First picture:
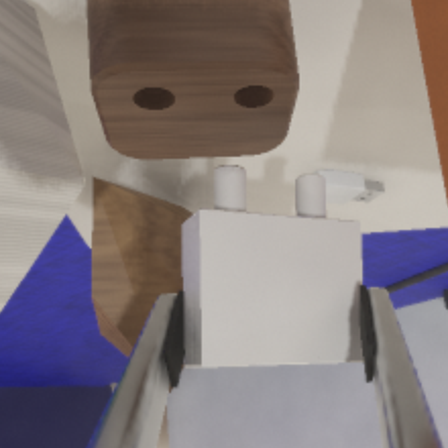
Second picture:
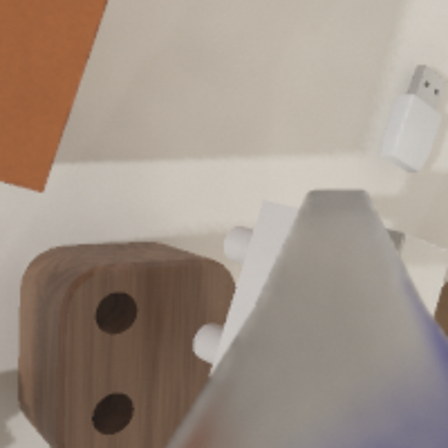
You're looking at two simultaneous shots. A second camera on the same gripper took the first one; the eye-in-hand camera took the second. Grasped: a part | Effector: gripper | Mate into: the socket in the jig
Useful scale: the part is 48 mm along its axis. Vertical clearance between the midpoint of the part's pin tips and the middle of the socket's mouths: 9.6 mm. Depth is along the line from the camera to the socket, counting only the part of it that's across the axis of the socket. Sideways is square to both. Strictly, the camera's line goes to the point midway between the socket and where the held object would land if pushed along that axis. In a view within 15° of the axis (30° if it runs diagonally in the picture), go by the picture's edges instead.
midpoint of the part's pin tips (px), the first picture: [271, 173]
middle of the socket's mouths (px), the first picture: [204, 97]
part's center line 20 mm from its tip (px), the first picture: [273, 252]
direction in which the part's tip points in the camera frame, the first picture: [-0.03, -1.00, 0.08]
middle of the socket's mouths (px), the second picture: [115, 363]
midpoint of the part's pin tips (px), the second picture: [221, 291]
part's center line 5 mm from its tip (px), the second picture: [236, 297]
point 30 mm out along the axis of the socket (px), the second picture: [181, 410]
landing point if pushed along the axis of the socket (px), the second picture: [200, 283]
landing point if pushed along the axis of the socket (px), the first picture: [267, 138]

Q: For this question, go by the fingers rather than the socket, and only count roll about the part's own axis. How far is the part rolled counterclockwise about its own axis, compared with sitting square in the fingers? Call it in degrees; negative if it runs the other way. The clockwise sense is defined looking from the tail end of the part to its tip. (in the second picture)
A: -26.1

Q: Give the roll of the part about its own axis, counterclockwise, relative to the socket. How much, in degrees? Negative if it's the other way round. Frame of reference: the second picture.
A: -15.7

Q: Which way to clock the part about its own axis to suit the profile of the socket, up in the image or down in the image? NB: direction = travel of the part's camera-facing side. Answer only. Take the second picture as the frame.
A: down

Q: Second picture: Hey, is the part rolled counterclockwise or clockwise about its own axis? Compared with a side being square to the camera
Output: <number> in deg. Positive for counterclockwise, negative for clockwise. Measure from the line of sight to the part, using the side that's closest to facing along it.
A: 7.5

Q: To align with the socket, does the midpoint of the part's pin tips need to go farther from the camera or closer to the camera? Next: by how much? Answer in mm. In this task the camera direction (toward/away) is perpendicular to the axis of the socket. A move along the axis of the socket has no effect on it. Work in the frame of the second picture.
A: 8 mm closer

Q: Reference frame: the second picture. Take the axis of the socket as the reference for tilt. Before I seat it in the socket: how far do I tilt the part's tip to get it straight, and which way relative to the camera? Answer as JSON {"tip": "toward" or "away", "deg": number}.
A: {"tip": "away", "deg": 9.2}

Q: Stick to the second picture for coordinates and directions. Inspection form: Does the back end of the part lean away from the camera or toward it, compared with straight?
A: The back end leans 9.2° away from the camera.
